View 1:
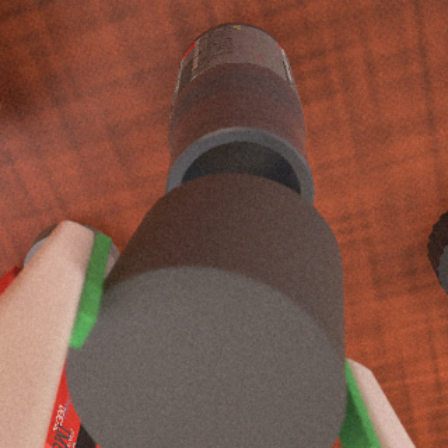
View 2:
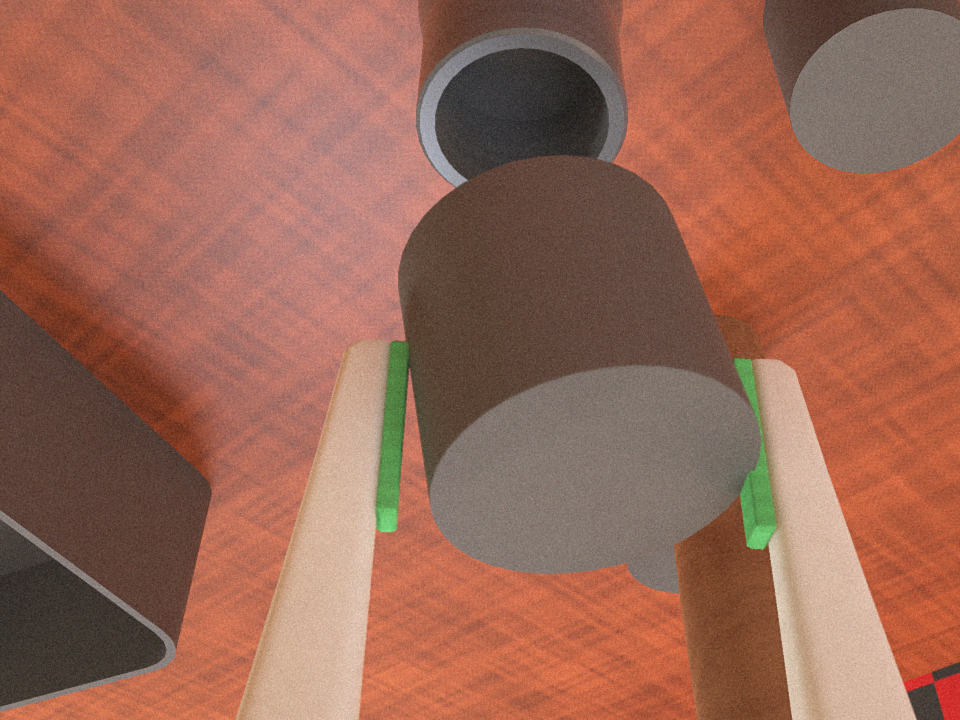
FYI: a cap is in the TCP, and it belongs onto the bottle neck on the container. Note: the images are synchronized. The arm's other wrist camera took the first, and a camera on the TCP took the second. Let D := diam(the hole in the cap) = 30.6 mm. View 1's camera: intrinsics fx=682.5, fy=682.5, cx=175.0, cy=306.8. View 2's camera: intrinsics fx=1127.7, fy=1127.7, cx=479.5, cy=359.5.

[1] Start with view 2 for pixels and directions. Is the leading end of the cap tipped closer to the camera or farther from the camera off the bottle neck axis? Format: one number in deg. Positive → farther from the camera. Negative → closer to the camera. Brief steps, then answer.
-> If it were straight, the cap would be seen about 42° from end-on
It's seen about 44° from end-on
Its back end leans 44 - 42 = 2° farther from the camera, so its leading end points closer to the camera
So: -2
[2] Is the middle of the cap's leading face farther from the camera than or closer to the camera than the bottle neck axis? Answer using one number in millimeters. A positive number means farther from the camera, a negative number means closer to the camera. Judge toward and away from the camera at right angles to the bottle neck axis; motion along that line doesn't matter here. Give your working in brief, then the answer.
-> View 2: leading end at (538,269), bottle neck at (521,125)
View 1: leading end at (233,275), bottle neck at (239,200)
Let g be the gap along the axis, d the offset away from view 2's camera, and s the offset to the right in view 2
s ≈ 1.8 mm
In view 2 it looks 16.7 mm out along the axis: 0.57 g + 0.83 d - 0.01 s = 16.7
In view 1 it looks 11.6 mm out along the axis: 0.44 g - 0.79 d - 0.43 s = 11.6
Solving: g = 28.8 mm, d = 0.4 mm
So: +0.4
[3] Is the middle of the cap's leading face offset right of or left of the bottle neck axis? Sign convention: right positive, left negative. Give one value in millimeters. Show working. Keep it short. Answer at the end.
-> Leading end at (538,269), bottle neck at (521,125)
Gap along the axis ≈ 28.9 mm
Pushed straight on, it lands at (535,128)
Its miss has a component of 13.3 px right
Scale that way ≈ 7.34 px/mm
Offset = 13.3 / 7.34 = 1.8 mm
So: +1.8
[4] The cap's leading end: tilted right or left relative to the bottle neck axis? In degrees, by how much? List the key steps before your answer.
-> Leading end at (538,269)
30 mm back along its center line: (593,469)
If it were straight, that would be at (544,468)
The difference has a component of 49.7 px right
At about 9.96 px/mm, that's 49.7 / 9.96 = 5.0 mm
Its back end leans asin(5.0 / 30) = 10° that way, so its leading end points left
So: left, 10°
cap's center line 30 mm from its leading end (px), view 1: (202,386)
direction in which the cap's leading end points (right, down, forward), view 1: [0.20, -0.49, 0.85]
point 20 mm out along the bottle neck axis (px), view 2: (522,218)
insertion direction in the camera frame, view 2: [0.02, -0.72, 0.69]
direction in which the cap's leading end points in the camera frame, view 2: [-0.15, -0.73, 0.67]
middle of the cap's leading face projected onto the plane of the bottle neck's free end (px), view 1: (231,194)
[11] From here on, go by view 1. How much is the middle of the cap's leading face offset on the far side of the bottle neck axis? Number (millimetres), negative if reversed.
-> -1.3
